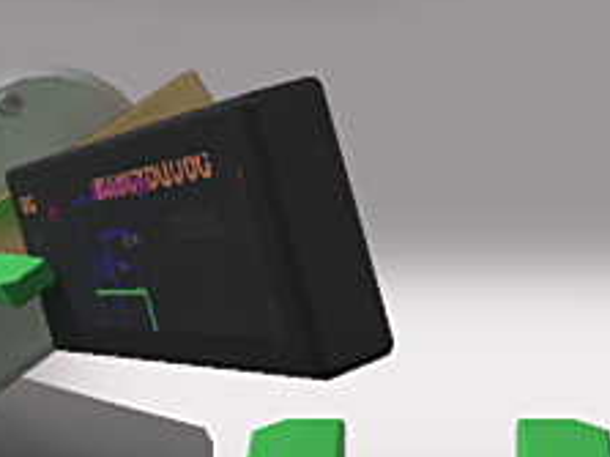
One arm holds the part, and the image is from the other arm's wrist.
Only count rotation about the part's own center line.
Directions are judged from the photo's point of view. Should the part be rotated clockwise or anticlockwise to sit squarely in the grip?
anticlockwise
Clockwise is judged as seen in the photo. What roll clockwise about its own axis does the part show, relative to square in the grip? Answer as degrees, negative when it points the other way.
18
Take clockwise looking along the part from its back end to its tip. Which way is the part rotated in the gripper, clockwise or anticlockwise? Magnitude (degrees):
anticlockwise, 18°
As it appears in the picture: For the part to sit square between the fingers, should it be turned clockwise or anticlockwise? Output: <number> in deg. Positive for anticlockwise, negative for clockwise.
18
